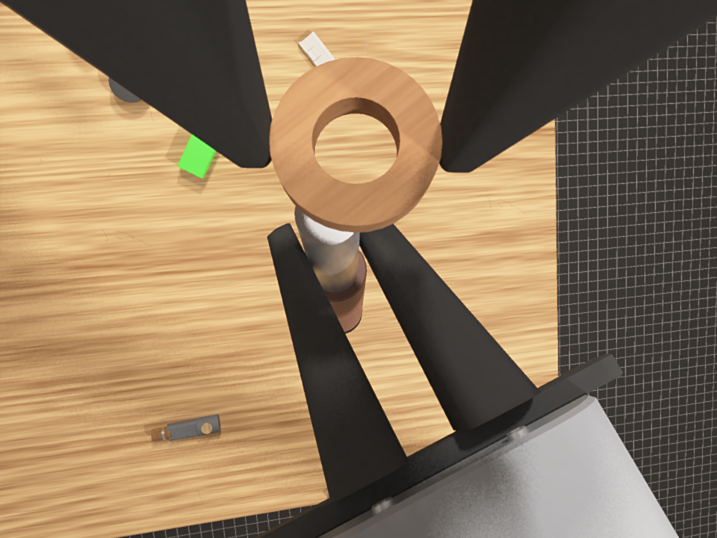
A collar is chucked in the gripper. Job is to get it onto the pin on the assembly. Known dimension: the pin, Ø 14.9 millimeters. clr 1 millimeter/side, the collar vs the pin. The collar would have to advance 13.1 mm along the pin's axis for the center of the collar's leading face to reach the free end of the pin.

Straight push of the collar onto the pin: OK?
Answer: Not yet. Tilt the collar's rear end 7 degrees further from the camera, pivoting on its leading end. Shift the collar 6.6 mm to the left and 8.2 mm nearer to the camera. Then slide it straight on.
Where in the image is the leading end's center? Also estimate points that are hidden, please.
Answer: (355,153)
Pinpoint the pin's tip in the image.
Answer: (327,213)
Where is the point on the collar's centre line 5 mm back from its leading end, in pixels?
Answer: (355,146)
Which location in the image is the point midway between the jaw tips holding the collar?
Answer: (355,145)
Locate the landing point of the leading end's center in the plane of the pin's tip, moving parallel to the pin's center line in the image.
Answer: (355,177)
